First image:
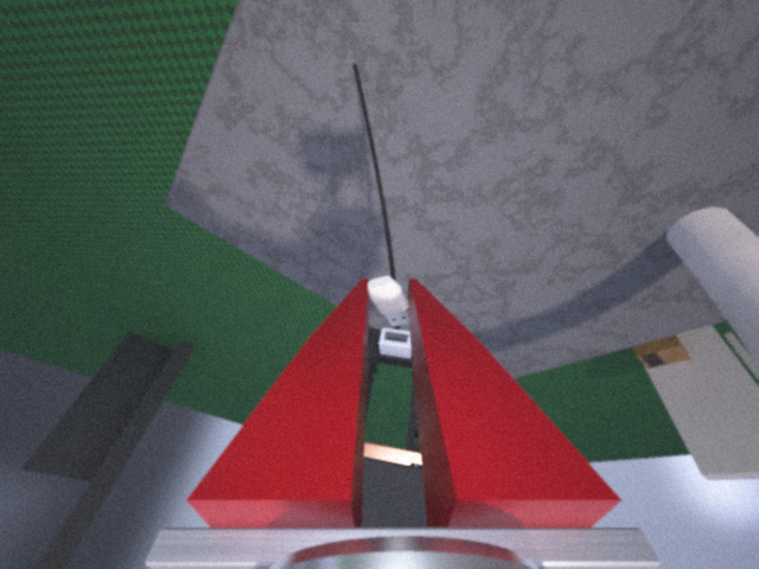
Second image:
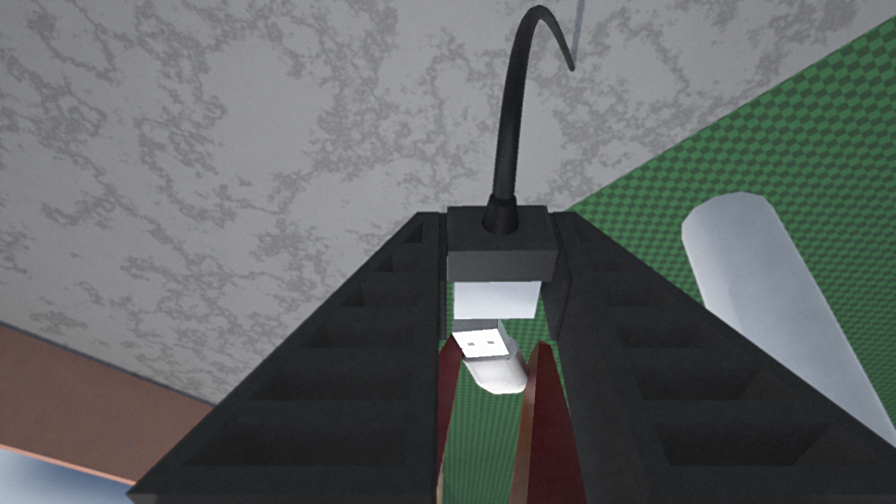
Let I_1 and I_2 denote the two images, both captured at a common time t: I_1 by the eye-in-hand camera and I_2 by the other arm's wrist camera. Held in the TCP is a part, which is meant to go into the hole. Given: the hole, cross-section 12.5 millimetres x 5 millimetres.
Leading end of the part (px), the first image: (402, 321)
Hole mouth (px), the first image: (396, 337)
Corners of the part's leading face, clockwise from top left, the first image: (392, 319), (413, 315), (413, 322), (392, 326)
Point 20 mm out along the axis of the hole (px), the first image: (395, 317)
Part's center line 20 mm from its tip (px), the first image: (388, 298)
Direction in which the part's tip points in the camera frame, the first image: [0.39, 0.64, 0.66]
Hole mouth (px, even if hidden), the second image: (492, 301)
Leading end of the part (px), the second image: (474, 323)
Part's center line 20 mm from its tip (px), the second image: (496, 363)
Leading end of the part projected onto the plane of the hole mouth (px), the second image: (476, 291)
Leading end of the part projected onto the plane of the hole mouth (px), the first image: (403, 333)
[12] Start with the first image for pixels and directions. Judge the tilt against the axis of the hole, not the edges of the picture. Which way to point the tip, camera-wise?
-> Away from the camera.
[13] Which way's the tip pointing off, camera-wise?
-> Toward the camera.
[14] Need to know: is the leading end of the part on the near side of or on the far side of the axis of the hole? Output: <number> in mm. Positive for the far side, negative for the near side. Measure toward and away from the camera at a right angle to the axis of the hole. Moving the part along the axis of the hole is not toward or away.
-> 2.4
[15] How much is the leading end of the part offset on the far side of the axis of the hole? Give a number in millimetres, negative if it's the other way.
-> 2.4
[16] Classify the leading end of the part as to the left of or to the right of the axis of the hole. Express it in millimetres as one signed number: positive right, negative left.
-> 3.8
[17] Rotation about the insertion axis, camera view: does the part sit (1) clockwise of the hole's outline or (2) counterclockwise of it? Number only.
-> 2
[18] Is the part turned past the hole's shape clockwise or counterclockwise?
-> counterclockwise
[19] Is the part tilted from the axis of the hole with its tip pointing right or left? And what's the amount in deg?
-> 20 degrees right
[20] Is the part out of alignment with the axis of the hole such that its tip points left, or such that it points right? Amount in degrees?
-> 20 degrees right
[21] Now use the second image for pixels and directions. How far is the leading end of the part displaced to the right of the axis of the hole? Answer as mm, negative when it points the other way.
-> -3.7
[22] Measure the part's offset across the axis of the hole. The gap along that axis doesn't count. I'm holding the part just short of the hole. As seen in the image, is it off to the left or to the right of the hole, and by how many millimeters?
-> To the left, 3.7 mm
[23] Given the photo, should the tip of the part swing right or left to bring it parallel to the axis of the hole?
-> Right
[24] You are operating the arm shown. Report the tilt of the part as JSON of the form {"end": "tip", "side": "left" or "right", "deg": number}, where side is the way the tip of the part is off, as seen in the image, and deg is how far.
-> {"end": "tip", "side": "left", "deg": 20}
